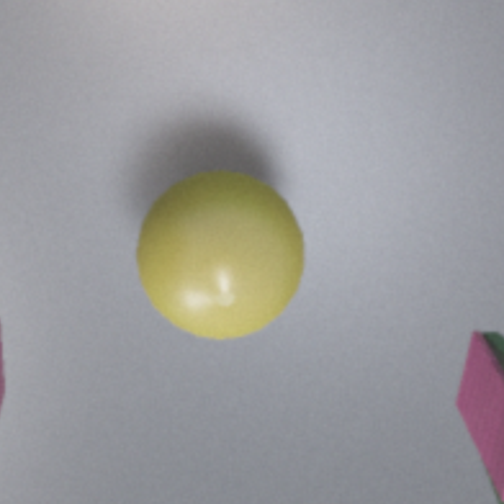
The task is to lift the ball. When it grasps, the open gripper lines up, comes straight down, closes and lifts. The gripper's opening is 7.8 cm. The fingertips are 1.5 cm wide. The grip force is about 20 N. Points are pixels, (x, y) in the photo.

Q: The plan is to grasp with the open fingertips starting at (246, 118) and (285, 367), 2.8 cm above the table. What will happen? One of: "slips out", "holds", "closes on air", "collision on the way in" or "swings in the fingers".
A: holds
